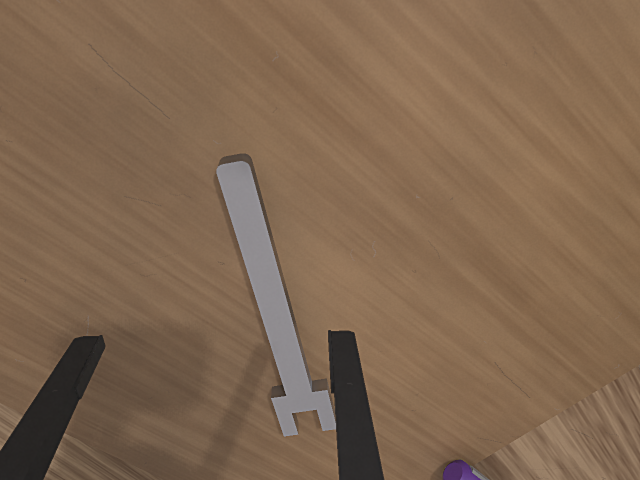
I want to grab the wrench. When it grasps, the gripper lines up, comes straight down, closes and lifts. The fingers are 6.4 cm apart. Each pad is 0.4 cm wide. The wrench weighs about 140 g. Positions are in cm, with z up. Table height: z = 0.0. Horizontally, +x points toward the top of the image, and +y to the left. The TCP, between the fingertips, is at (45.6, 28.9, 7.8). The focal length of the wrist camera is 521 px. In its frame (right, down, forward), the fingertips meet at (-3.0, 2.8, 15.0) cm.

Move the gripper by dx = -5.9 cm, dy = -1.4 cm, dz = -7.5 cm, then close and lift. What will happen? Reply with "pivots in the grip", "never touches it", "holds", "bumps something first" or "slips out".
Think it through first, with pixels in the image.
Open fingertips: (214, 324) and (350, 321)
Their height above the table: 0.2 cm
Way in: clear.
The fingers overlap it by 0.5 cm from their tips.
Width at the pads: 1.3 cm
Once gripped, the pads press on it about 10° from head-on.
Weight: about 140 g
Center of mass: (281, 327), 0.2 cm horizontally from the middle of where it's gripped
The pads can hold that.
Answer: holds

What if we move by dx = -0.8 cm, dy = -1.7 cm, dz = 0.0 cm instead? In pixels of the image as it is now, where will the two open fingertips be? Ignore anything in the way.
(168, 360) and (385, 355)

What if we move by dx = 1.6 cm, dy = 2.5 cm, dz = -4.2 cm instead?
(61, 220) and (251, 216)

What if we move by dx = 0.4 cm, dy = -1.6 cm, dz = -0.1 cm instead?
(158, 324) and (383, 319)

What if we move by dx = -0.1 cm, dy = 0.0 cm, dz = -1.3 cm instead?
(118, 315) and (326, 311)

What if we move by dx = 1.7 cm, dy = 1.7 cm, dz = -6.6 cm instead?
(106, 185) and (277, 182)

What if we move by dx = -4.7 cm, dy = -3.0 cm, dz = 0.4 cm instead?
(223, 456) and (418, 451)

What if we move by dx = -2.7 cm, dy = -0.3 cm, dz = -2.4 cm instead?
(152, 351) and (334, 347)
